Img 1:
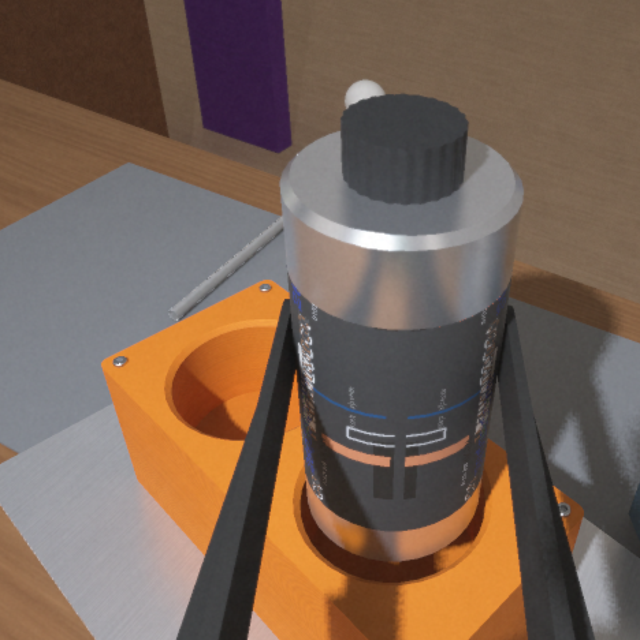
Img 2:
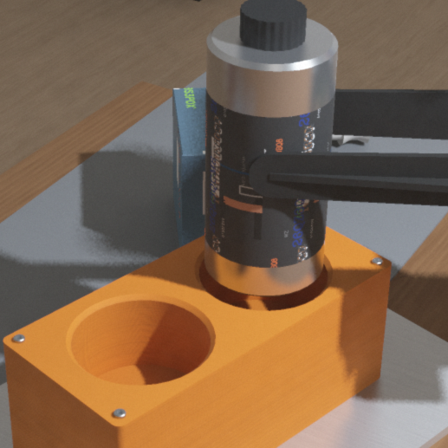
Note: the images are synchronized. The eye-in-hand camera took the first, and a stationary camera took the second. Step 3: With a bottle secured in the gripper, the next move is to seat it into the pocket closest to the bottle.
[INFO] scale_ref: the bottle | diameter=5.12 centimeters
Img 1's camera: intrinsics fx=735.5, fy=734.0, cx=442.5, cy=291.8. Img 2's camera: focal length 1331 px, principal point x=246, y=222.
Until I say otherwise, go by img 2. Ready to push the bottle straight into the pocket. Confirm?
Yes. It's lined up and straight, so slide it straight in.
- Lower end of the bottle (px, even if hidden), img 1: x=393, y=487
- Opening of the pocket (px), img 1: x=393, y=493
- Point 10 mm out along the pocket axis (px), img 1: x=394, y=472
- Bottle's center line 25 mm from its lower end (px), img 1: x=395, y=432
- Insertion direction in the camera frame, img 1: [-0.06, 0.78, 0.62]
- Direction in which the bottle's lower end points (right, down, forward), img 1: [-0.06, 0.78, 0.62]
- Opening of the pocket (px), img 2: x=263, y=269
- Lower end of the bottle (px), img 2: x=263, y=264
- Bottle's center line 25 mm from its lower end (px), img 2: x=265, y=215
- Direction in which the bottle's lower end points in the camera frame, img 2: [-0.02, 0.84, 0.54]
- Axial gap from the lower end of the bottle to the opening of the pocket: 3 mm
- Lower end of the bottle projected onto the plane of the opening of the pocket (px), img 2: x=263, y=269
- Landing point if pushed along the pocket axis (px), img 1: x=393, y=493
